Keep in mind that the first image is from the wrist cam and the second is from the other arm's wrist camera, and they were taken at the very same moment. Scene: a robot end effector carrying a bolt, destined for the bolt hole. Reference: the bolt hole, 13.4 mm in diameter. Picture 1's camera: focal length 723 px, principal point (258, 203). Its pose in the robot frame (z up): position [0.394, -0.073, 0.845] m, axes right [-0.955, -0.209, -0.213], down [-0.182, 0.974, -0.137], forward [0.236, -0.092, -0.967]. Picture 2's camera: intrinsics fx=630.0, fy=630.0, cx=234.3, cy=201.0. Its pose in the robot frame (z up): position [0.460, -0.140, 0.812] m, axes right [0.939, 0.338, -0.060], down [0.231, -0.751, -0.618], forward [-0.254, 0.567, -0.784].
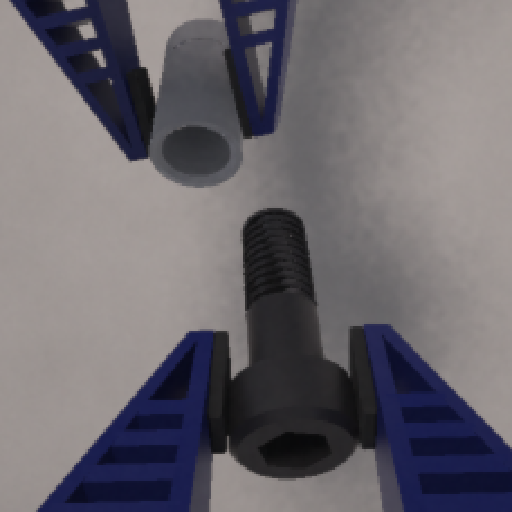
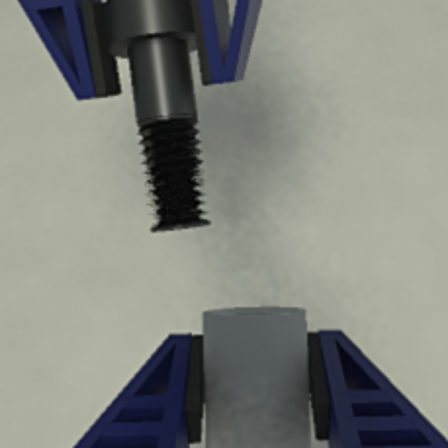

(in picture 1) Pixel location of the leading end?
(273, 229)

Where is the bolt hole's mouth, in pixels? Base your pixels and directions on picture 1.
(195, 155)

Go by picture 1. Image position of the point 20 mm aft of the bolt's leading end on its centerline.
(281, 315)

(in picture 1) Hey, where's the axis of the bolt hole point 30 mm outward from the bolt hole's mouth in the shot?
(182, 282)

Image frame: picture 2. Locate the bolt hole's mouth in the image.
(254, 310)

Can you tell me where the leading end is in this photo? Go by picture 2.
(181, 228)

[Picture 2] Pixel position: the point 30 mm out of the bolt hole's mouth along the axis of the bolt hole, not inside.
(248, 139)

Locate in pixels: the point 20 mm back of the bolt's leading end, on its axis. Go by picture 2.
(167, 123)

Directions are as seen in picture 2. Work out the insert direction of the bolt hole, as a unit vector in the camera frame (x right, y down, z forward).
[0.03, 1.00, -0.09]

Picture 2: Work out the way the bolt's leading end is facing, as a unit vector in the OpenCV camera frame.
[0.13, 0.99, -0.01]

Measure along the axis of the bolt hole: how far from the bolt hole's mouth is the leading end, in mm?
14.9 mm

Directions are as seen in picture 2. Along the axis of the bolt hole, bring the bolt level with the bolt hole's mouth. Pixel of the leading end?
(182, 309)

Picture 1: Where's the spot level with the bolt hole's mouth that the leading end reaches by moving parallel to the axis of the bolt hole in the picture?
(273, 171)

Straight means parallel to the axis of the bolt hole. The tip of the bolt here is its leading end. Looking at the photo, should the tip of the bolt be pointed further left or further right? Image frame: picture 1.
It should be pointed further right.

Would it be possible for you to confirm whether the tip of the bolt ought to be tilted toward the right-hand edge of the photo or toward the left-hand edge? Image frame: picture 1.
It ought to be tilted toward the right-hand edge.

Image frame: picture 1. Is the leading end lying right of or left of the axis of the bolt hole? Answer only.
right

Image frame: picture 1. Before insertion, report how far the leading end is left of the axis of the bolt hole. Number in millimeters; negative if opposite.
-15.1

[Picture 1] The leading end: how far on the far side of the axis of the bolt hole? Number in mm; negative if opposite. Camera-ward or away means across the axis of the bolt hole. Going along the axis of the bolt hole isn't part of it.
3.2

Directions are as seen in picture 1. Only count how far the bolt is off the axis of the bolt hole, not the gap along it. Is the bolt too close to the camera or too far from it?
Too far

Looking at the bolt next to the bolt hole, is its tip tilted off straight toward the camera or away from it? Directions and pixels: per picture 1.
Its tip is tilted off away from the camera.

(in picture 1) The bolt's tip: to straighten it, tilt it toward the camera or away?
Toward, by 6°.
